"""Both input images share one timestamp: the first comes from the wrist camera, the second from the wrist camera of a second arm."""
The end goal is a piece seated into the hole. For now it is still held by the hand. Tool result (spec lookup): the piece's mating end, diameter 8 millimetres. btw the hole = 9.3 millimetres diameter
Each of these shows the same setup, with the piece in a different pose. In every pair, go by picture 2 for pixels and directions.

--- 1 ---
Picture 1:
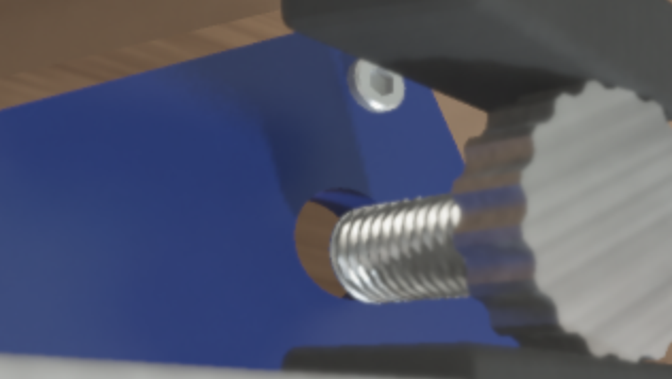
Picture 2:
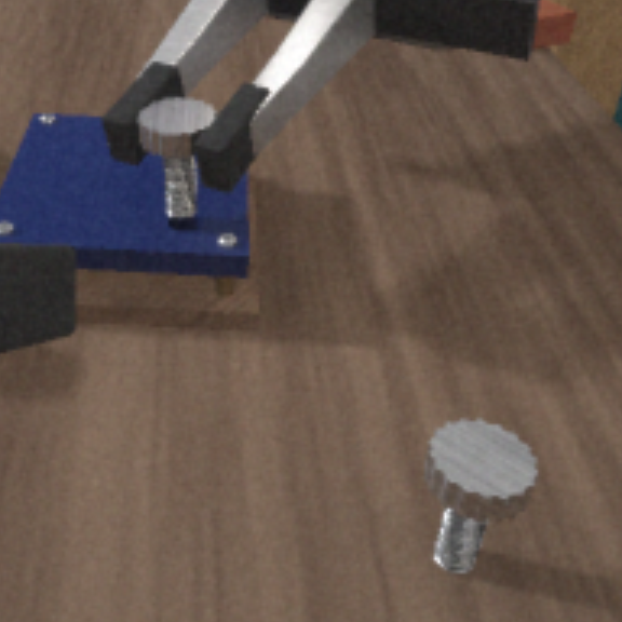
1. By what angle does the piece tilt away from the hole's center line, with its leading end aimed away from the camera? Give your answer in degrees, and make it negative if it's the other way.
3

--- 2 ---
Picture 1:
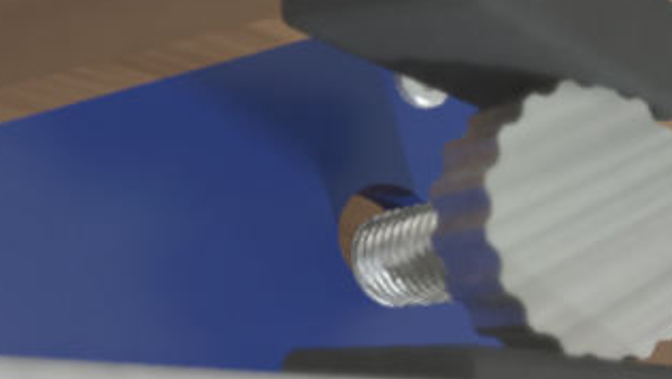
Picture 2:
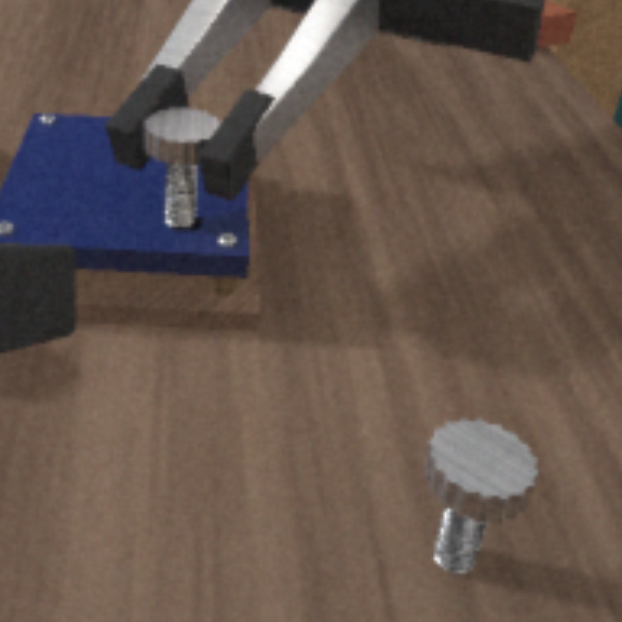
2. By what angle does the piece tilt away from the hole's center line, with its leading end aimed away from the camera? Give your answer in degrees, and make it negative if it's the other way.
0

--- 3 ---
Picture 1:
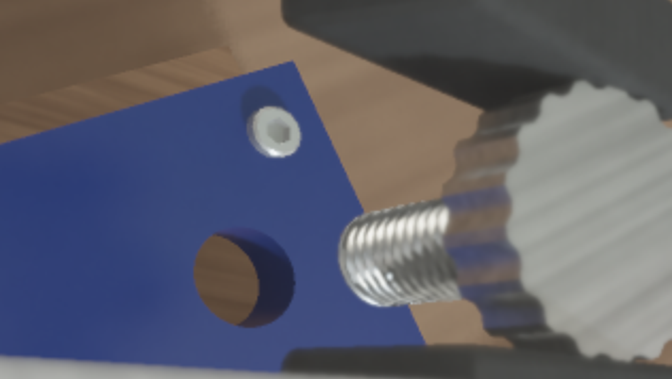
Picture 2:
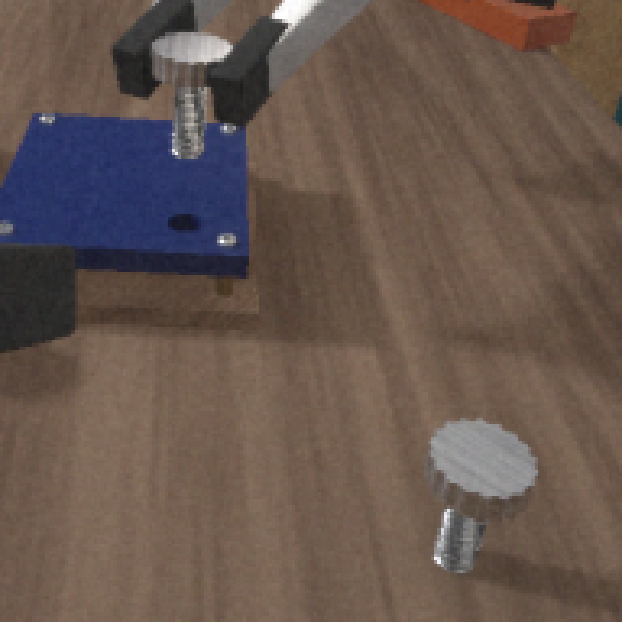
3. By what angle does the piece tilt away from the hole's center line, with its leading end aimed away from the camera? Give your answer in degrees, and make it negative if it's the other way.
0
